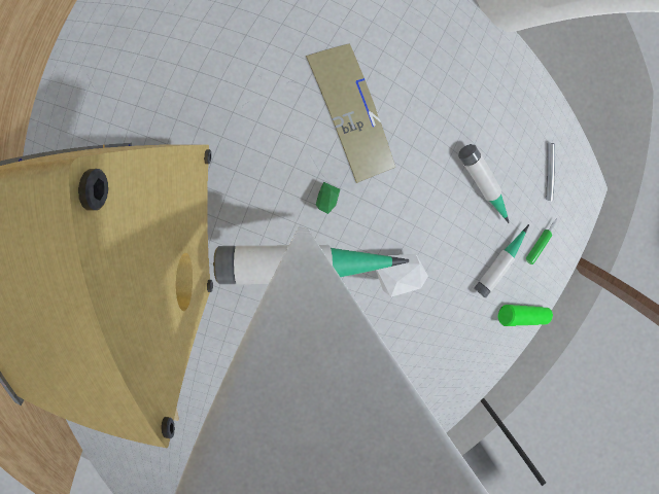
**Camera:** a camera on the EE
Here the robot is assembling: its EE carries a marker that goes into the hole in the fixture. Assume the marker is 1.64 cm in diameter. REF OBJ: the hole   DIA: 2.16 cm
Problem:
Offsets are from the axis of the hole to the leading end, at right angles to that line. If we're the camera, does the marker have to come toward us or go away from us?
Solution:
toward us
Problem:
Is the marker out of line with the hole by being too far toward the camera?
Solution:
No
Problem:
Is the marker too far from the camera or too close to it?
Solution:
Too far from the camera, by 15.3 mm.
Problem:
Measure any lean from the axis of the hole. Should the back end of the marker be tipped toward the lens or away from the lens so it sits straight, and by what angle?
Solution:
Away from the lens, 2°
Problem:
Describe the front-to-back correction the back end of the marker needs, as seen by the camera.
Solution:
Leaning away from the camera
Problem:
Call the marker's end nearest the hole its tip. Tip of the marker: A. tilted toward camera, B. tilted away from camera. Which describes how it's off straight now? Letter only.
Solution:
B
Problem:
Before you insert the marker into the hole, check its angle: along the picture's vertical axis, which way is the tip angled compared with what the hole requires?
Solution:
Down
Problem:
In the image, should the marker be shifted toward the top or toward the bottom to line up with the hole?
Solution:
Toward the bottom
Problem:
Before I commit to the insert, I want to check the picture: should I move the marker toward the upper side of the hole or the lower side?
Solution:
Move it toward the lower side in the picture.
